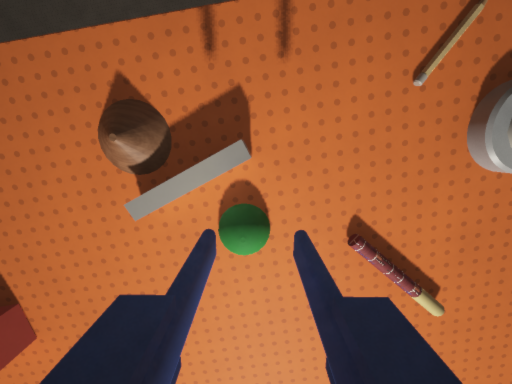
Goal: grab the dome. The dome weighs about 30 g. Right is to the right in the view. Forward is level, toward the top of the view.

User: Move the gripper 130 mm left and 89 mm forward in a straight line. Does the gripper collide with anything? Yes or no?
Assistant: No
